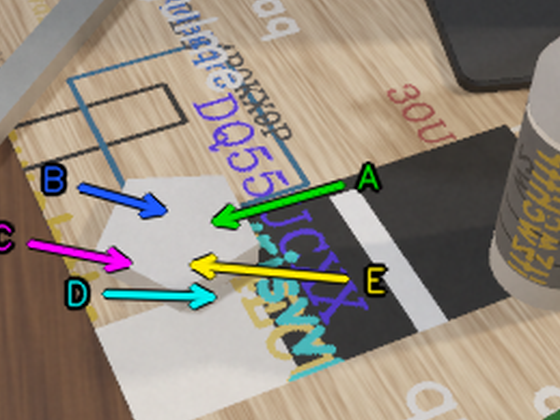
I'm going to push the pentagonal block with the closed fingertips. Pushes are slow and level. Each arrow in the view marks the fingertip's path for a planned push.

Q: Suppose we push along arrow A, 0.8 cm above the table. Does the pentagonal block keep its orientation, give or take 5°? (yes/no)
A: yes
